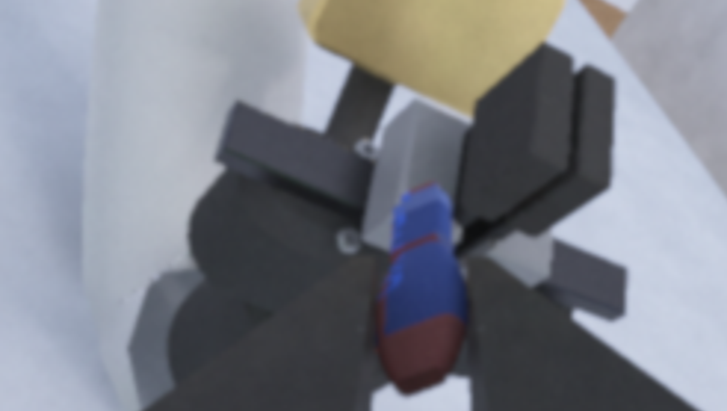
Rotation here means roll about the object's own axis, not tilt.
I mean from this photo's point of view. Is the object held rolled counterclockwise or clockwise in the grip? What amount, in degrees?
counterclockwise, 24.2°
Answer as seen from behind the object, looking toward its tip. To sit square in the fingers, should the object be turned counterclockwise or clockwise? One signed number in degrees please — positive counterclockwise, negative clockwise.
-24.2
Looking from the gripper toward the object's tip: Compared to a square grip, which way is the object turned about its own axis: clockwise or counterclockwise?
counterclockwise
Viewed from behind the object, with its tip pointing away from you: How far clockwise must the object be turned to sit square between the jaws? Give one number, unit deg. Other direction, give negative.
24.2
